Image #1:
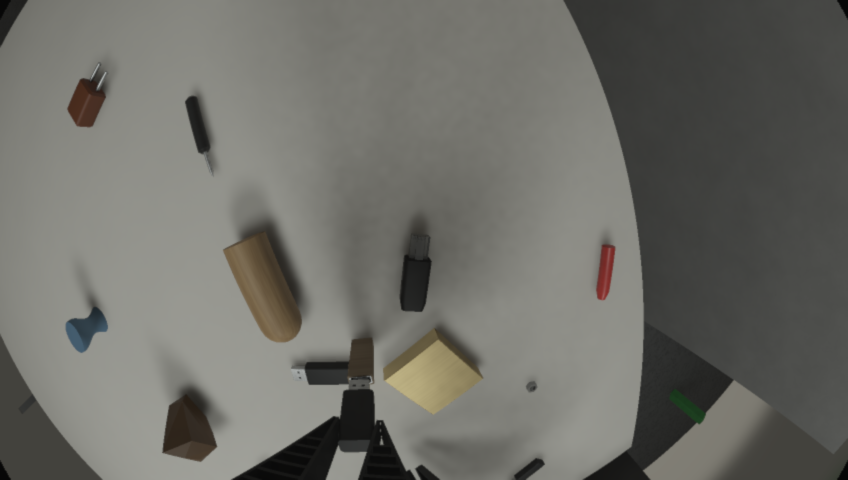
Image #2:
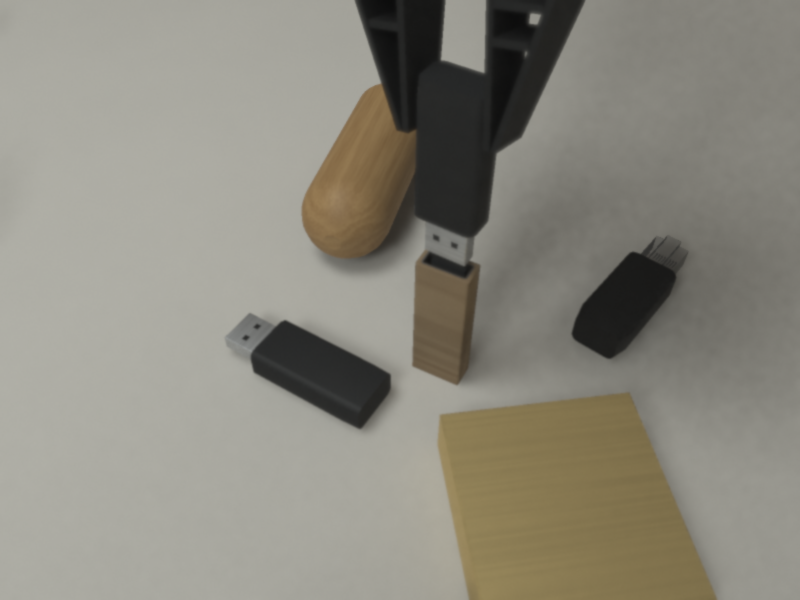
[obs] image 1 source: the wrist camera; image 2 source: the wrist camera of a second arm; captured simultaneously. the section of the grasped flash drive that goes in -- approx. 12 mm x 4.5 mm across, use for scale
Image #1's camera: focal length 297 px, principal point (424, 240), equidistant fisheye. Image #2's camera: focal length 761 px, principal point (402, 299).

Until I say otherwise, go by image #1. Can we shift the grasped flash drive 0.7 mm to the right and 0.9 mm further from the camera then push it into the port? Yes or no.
No. Turn the grasped flash drive 4.1 deg anticlockwise, as seen from its tail end. Then make that move, and push it straight in.
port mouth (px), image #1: (360, 380)
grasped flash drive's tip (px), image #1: (359, 382)
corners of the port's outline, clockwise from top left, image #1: (350, 378), (370, 376), (371, 382), (351, 384)
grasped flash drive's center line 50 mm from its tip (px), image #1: (356, 446)
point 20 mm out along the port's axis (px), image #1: (360, 402)
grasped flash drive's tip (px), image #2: (448, 253)
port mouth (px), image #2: (447, 264)
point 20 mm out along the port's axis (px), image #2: (452, 205)
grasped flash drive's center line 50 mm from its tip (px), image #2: (461, 80)
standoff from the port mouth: 2.9 mm
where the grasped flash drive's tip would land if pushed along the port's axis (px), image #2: (447, 261)
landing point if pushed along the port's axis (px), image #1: (359, 379)

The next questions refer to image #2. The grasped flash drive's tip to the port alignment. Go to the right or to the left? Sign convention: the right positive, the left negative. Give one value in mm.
+0.1
